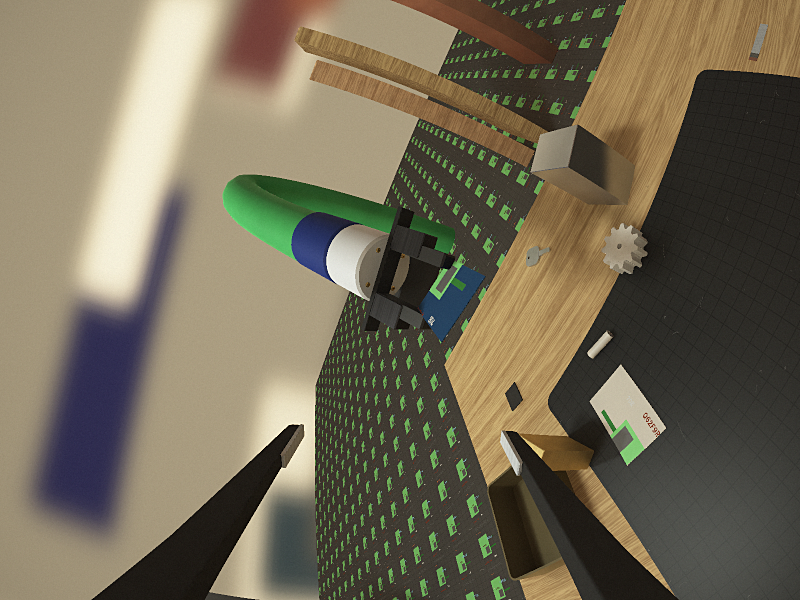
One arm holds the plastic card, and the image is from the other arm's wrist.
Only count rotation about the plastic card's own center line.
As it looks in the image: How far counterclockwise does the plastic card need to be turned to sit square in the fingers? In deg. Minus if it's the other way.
15.6
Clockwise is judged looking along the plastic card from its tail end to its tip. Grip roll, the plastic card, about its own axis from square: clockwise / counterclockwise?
counterclockwise
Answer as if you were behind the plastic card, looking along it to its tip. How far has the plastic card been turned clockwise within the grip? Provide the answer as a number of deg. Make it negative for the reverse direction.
-15.6
